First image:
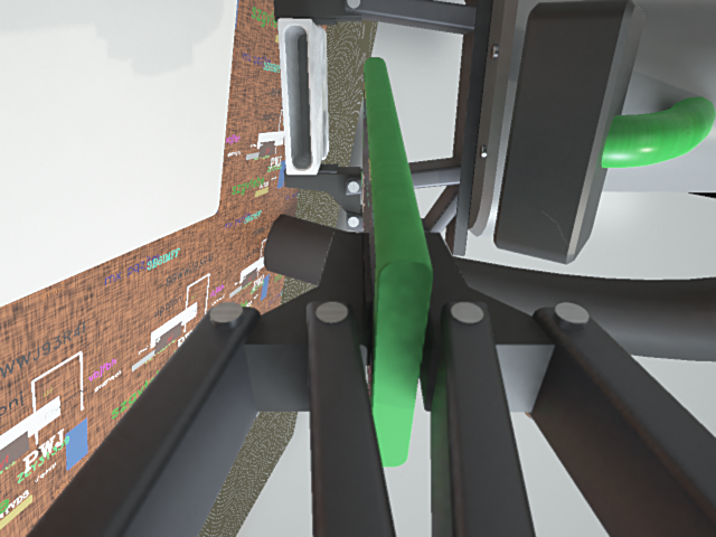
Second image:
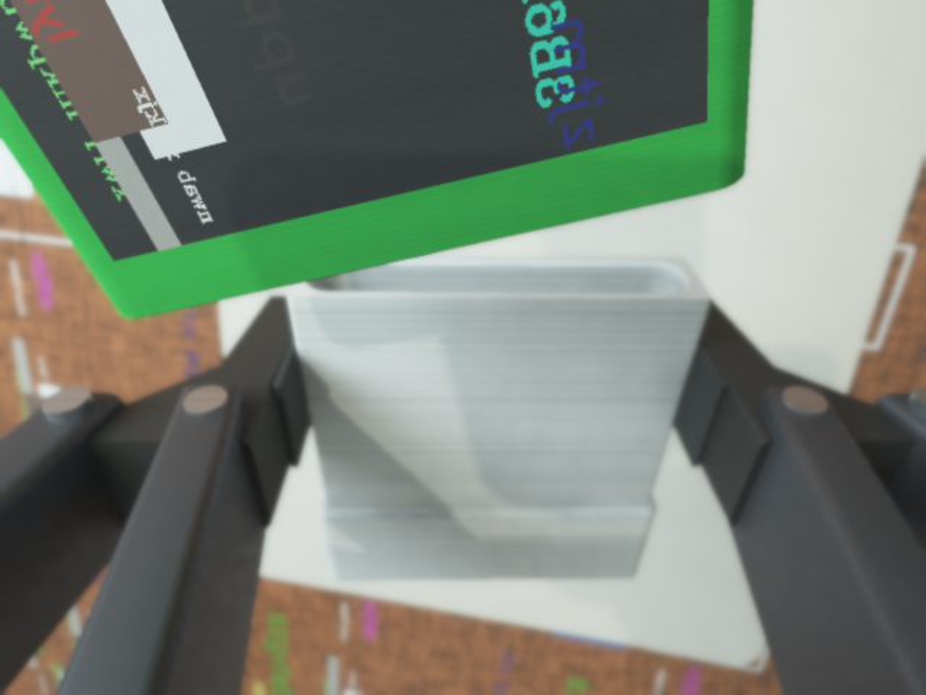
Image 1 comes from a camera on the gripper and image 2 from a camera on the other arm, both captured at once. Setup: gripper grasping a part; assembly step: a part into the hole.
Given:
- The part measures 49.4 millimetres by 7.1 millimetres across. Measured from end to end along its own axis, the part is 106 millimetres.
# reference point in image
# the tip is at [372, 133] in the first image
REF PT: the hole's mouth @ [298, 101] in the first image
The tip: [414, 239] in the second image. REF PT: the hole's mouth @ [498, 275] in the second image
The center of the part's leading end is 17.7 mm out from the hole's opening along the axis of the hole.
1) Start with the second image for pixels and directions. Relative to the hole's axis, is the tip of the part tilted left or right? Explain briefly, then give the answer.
Tip at [414, 239]
10 mm back along its center line: [374, 108]
If it were straight, that would be at [409, 104]
The difference has a component of 35.1 px left
At about 14.57 px/mm, that's 35.1 / 14.57 = 2.4 mm
Its rear end leans asin(2.4 / 10) = 14° that way, so its tip points right
Final answer: Right
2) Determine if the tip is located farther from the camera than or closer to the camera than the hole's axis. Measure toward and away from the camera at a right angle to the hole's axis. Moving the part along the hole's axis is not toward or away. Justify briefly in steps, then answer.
Tip at [414, 239], hole at [498, 275]
Gap along the axis ≈ 17.7 mm
Pushed straight in, it lands at [420, 409]
Its miss has a component of 132.4 px closer to the camera
Scale that way ≈ 4.81 px/mm
Offset = 132.4 / 4.81 = 27.5 mm
Final answer: Closer
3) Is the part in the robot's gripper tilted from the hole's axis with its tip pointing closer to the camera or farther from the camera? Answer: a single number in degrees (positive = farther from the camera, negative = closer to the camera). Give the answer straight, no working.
1
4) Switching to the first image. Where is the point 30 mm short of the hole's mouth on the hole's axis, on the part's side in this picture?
[287, 107]
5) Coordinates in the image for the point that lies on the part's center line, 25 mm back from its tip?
[375, 164]
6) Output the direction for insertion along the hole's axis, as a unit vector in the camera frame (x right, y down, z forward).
[-0.01, -0.40, 0.92]
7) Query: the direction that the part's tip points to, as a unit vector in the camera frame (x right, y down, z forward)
[-0.01, -0.61, 0.79]
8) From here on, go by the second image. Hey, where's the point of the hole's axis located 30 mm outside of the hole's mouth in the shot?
[512, 21]
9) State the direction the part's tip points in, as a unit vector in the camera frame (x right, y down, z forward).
[0.23, 0.79, 0.57]
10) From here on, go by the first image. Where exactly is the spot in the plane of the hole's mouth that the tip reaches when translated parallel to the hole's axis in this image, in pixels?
[371, 128]
